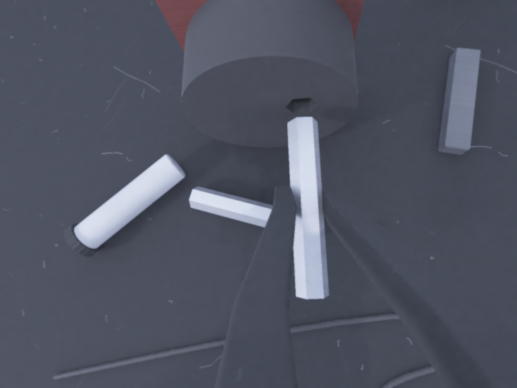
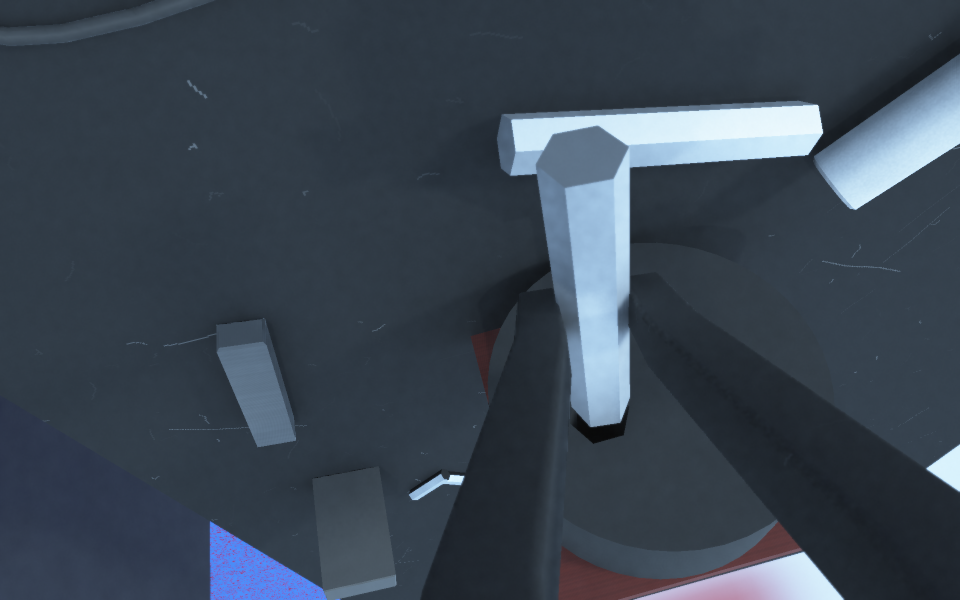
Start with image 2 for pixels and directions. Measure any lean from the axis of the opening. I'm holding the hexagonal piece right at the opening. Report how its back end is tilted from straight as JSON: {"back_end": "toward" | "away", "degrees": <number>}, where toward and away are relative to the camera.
{"back_end": "away", "degrees": 4}
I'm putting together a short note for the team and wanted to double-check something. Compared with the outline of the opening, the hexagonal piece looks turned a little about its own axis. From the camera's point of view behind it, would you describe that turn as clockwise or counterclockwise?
Clockwise
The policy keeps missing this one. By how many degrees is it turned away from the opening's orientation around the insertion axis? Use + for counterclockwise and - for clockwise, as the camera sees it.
-8°
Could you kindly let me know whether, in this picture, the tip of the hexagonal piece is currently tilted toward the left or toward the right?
The tip is tilted toward the right.
